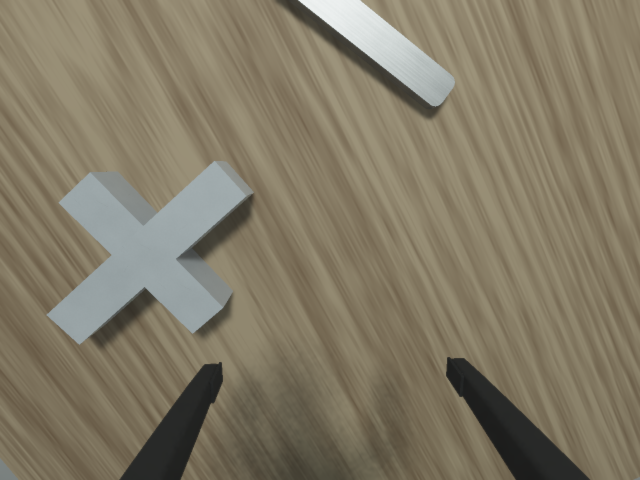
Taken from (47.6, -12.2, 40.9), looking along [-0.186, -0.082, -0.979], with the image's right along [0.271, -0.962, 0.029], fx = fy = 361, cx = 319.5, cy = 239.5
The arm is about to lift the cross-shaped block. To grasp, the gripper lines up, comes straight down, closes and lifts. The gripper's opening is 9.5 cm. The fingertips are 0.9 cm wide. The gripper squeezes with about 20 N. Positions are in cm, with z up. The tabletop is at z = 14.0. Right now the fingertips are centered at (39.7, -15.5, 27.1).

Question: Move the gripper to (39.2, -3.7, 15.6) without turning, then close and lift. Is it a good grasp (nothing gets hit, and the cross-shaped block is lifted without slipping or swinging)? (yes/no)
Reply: yes
